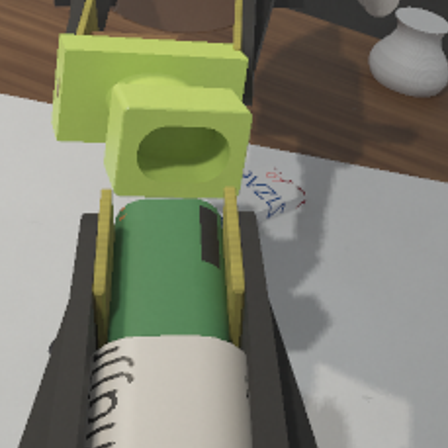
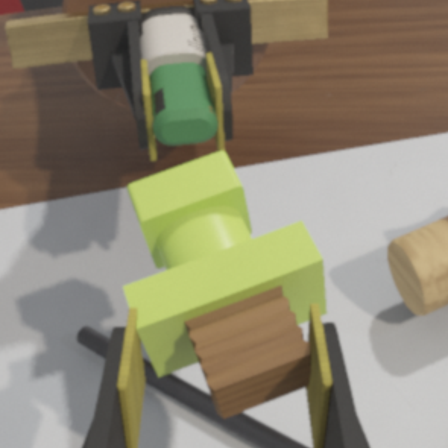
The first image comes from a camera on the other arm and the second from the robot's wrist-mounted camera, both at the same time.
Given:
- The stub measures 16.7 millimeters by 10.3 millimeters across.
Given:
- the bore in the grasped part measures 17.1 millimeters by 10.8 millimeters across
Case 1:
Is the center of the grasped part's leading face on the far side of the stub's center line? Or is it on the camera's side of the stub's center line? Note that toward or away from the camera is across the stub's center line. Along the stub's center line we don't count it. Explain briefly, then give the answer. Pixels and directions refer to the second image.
The second image: leading end at (182, 192), stub at (186, 130)
The first image: leading end at (183, 154), stub at (168, 216)
Let g be the gap along the axis, d the offset away from the second image's camera, and s the offset to the right in the second image
s ≈ -3.0 mm
In the second image it looks 13.9 mm out along the axis: 0.49 g + 0.87 d + 0.01 s = 13.9
In the first image it looks 10.9 mm out along the axis: 0.63 g - 0.77 d + 0.04 s = 10.9
Solving: g = 22.0 mm, d = 3.6 mm
Answer: far side

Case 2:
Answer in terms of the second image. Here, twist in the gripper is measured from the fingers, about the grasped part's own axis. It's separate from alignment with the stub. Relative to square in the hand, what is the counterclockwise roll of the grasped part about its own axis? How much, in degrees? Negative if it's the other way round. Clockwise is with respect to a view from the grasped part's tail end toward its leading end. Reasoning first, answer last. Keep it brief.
Across its leading end, its midline runs from (134, 209) to (230, 174)
Square in the fingers, that would run from (133, 204) to (230, 179)
So it's rolled about 8° counterclockwise
Answer: 8

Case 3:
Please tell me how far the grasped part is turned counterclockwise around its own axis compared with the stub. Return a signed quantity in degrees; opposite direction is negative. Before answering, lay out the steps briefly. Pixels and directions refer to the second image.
Across its leading end, its midline runs from (134, 209) to (230, 174)
Matched to the stub, that would run from (133, 203) to (230, 180)
So it's rolled about 10° counterclockwise
Answer: 10

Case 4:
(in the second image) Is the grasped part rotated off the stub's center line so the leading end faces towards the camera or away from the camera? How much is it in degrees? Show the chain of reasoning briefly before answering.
Leading end at (182, 192)
50 mm back along its center line: (257, 369)
If it were straight, that would be at (202, 348)
The difference has a component of 36.4 px away from the camera
At about 3.64 px/mm, that's 36.4 / 3.64 = 10.0 mm
Its tail end leans asin(10.0 / 50) = 12° that way, so its leading end points towards the camera
Answer: 12° towards
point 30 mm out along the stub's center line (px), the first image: (167, 112)
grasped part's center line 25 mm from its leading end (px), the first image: (155, 105)
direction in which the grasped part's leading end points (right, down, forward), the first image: [0.09, 0.32, -0.94]
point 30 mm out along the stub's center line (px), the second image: (197, 197)
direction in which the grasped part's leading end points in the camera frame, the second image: [-0.26, -0.69, 0.67]
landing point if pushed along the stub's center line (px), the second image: (176, 144)
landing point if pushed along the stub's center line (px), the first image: (186, 234)
